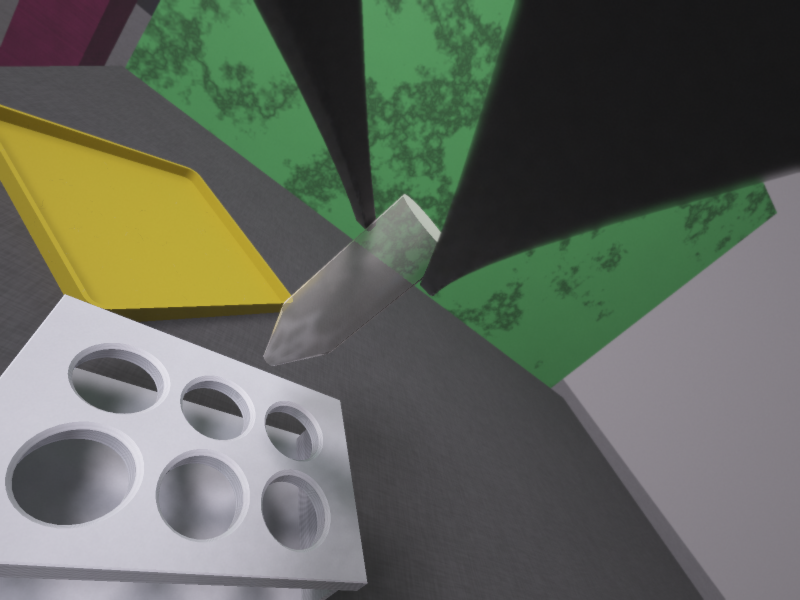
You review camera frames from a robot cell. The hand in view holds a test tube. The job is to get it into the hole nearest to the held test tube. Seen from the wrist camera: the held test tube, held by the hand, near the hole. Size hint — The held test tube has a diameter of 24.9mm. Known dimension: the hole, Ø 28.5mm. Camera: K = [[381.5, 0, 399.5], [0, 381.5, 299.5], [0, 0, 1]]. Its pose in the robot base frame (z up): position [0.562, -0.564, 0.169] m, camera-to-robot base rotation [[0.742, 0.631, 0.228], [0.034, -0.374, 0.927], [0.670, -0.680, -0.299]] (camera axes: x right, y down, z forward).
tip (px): (270, 359)
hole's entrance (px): (220, 406)
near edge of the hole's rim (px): (200, 428)
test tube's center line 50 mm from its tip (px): (363, 279)
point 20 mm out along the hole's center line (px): (247, 376)
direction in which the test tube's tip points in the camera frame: [-0.75, 0.59, 0.30]
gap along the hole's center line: 33.6 mm
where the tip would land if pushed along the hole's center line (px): (224, 410)
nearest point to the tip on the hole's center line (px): (266, 354)
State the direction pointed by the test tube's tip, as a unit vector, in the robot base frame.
[-0.11, 0.03, -0.99]
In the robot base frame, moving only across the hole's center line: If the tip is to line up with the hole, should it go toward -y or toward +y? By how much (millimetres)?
+y, 0.7 mm
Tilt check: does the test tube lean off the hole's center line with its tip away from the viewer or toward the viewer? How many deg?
away, 1°
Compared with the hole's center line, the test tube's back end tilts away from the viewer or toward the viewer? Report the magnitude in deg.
toward, 1°
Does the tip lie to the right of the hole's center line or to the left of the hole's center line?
right
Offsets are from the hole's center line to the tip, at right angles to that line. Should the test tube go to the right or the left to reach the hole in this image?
The left
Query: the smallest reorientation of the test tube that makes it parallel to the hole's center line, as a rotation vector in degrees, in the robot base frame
[-2, -6, 0]
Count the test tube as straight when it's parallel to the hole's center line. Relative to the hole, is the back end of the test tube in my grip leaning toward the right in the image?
Yes
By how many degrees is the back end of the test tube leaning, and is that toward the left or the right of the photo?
7°, toward the right.
